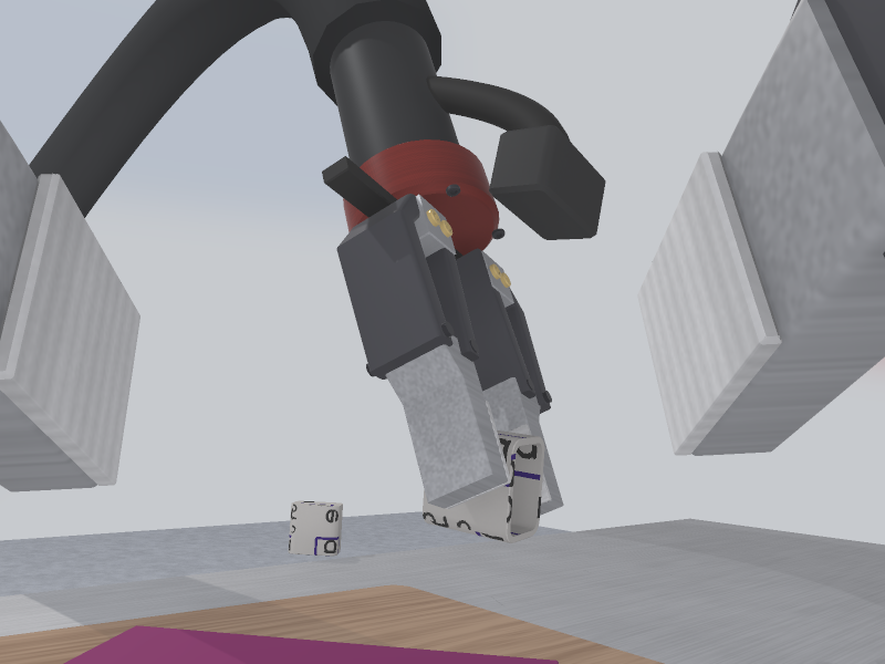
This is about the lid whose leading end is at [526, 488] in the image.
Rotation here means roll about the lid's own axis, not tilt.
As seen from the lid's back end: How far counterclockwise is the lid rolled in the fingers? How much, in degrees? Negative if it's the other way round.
-17.4

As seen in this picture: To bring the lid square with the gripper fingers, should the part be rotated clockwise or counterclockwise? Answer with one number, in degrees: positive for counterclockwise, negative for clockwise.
-17.4

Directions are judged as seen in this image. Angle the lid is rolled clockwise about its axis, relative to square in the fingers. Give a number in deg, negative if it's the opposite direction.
-17.4

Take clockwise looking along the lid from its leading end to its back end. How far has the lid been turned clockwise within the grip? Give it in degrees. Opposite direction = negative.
-17.4
